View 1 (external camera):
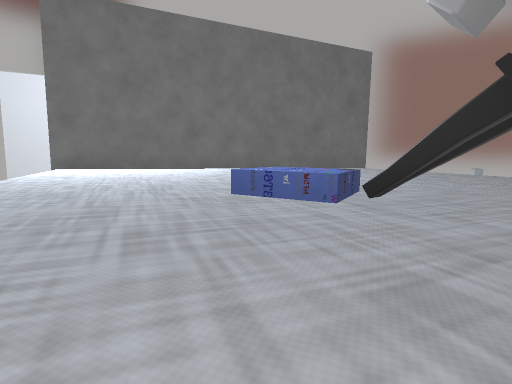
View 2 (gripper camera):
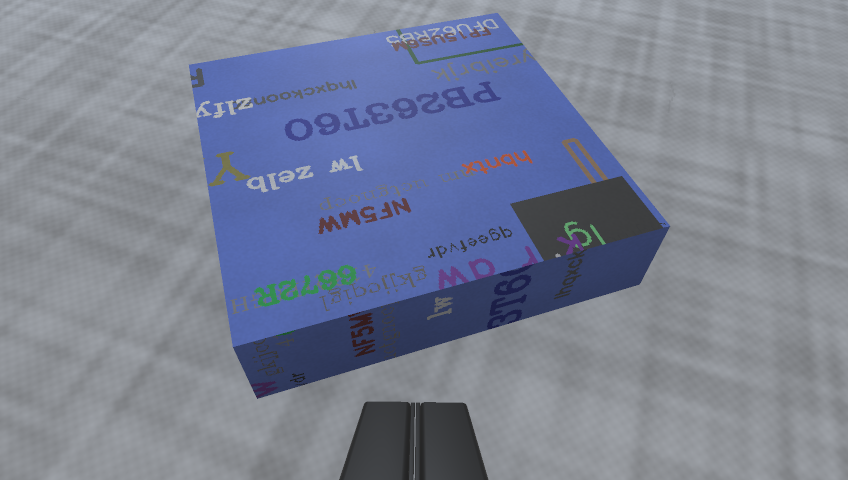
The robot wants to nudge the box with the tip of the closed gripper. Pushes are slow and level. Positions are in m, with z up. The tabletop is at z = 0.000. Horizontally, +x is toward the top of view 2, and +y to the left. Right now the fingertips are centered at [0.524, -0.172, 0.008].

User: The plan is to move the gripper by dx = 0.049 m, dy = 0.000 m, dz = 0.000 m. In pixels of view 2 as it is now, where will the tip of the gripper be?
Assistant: [417, 239]

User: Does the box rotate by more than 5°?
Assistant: No.
